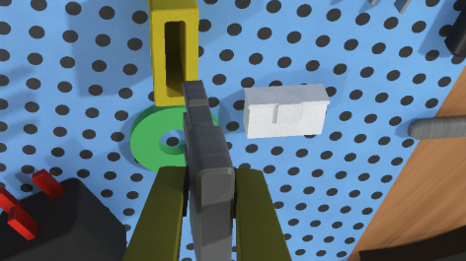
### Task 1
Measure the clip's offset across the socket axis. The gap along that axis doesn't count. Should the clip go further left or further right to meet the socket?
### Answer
left
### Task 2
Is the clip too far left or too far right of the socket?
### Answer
right
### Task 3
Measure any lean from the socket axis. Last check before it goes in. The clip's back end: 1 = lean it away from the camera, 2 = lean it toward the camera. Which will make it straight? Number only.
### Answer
1
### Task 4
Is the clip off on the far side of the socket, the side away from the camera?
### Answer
Yes
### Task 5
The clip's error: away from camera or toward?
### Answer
Away from the camera.
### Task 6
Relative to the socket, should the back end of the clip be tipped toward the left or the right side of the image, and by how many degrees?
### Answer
Toward the left side, 1.8 degrees
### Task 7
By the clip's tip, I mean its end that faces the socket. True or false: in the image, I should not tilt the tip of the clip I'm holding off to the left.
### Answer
True
